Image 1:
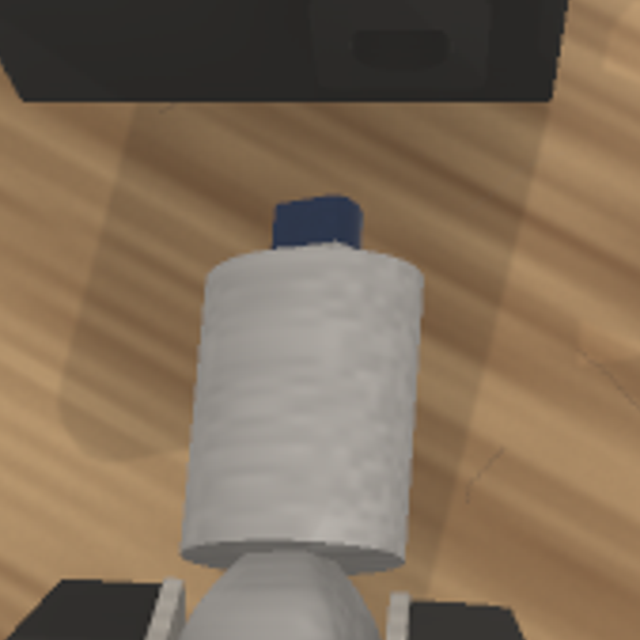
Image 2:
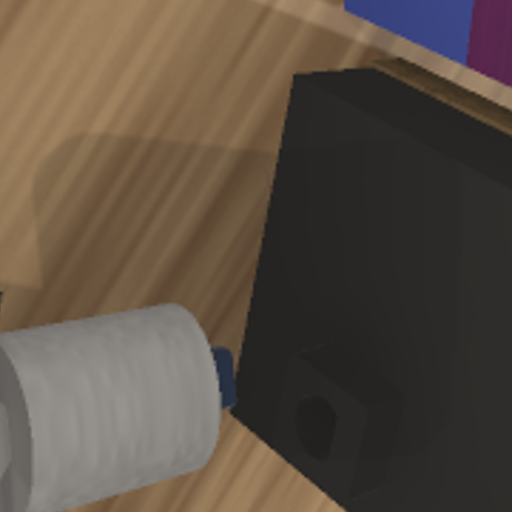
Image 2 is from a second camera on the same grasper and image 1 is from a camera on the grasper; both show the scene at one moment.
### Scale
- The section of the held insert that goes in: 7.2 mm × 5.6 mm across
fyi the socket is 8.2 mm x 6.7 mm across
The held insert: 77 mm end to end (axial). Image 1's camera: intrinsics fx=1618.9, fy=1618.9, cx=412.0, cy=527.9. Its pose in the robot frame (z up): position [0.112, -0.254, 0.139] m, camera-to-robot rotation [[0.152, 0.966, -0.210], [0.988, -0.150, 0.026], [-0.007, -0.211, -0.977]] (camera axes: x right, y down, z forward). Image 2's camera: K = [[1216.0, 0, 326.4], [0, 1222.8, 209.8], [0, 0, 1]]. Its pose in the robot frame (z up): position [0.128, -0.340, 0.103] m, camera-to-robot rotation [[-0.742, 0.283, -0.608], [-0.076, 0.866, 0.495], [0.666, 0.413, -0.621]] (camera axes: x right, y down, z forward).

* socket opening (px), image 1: (400, 46)
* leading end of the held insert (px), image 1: (319, 208)
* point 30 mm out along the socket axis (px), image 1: (397, 415)
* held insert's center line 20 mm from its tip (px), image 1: (300, 447)
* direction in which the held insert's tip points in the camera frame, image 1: [0.06, -0.98, 0.21]
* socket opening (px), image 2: (317, 428)
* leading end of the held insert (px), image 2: (223, 376)
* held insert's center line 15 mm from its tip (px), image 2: (114, 402)
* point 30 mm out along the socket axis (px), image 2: (105, 505)
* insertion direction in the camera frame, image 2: [0.72, -0.14, 0.68]
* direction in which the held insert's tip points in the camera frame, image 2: [0.71, -0.09, 0.70]
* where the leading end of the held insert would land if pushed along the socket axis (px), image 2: (294, 355)
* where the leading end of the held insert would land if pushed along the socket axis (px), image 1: (321, 84)
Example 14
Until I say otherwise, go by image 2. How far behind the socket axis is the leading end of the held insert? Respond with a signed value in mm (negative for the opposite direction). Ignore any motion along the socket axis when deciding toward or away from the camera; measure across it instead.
0
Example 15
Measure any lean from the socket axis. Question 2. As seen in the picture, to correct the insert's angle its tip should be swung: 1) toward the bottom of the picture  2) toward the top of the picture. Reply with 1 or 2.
2
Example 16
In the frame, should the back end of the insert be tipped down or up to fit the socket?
down
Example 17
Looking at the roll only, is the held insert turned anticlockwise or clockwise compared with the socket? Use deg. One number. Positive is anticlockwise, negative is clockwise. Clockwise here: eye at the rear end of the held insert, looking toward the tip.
28
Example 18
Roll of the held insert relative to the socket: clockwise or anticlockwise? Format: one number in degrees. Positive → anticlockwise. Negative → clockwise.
28
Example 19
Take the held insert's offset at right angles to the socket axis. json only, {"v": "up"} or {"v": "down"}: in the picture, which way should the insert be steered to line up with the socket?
{"v": "down"}
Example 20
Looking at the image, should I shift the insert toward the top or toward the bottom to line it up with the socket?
Shift it toward the bottom of the image.
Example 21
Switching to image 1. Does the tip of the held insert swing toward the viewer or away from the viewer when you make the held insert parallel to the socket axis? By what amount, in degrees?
0°
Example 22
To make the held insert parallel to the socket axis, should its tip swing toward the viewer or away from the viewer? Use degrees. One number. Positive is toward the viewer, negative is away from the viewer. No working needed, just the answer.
0
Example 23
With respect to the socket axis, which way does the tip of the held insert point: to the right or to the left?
right
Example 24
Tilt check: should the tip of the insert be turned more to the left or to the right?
left
